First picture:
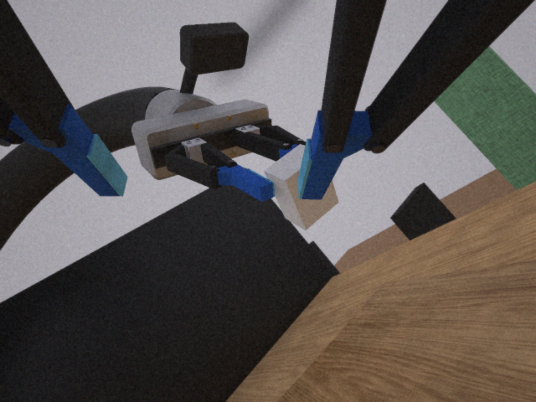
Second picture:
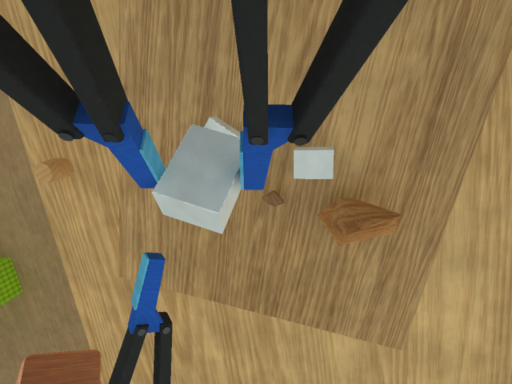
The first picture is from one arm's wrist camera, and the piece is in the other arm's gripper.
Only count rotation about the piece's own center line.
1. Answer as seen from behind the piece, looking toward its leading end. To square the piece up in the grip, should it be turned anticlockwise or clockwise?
Anticlockwise
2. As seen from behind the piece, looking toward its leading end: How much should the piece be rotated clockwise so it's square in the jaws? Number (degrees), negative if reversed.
-18
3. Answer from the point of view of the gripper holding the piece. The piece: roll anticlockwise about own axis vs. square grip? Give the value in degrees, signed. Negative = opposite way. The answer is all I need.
-18
